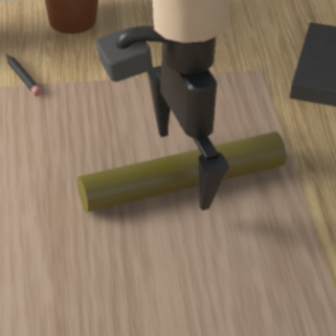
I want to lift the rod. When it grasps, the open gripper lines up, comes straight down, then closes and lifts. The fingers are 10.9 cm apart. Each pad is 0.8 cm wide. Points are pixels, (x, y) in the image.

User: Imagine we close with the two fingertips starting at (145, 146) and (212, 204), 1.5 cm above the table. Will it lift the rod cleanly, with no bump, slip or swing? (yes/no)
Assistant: yes
